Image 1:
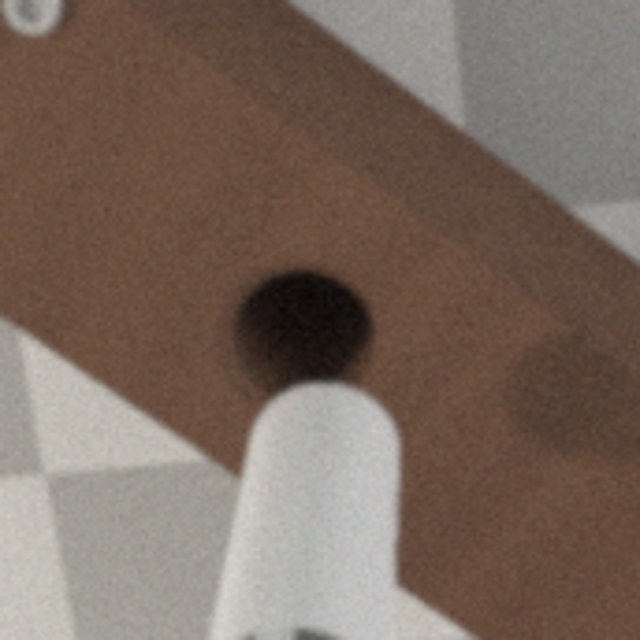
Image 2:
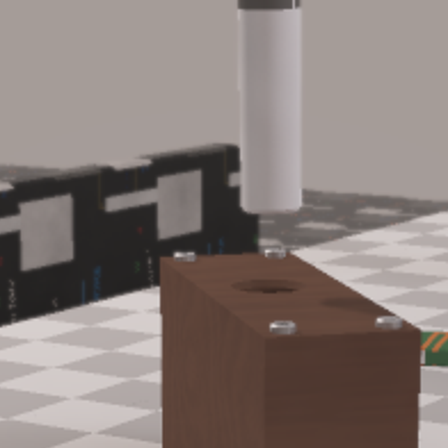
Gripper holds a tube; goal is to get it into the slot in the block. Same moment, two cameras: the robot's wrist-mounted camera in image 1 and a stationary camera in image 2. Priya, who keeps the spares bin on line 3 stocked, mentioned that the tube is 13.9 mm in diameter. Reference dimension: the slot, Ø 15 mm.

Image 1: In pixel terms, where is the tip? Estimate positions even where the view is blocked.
(325, 446)
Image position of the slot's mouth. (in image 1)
(303, 343)
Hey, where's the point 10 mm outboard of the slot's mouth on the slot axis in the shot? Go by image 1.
(296, 378)
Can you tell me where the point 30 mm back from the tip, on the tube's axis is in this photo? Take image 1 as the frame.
(306, 605)
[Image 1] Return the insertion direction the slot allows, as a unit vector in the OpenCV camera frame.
[0.00, -0.34, 0.94]
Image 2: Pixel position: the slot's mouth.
(269, 286)
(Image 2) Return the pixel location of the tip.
(271, 209)
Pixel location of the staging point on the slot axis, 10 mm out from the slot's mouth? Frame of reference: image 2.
(269, 243)
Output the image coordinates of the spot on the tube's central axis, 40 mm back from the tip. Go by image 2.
(269, 31)
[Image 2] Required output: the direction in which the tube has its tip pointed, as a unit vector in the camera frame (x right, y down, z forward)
[0.02, 0.93, 0.36]
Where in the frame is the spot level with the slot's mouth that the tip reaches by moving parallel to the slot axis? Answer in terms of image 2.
(270, 289)
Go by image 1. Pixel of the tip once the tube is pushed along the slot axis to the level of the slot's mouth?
(334, 375)
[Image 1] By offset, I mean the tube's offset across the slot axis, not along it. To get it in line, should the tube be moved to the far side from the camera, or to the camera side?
To the camera side, 3 mm.
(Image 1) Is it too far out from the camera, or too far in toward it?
Too far out from the camera, 3 mm.
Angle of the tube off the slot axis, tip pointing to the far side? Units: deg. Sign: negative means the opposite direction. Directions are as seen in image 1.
-2
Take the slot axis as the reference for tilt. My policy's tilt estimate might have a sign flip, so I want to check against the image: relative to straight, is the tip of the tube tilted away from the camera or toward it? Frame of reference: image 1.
The tip is tilted toward the camera.
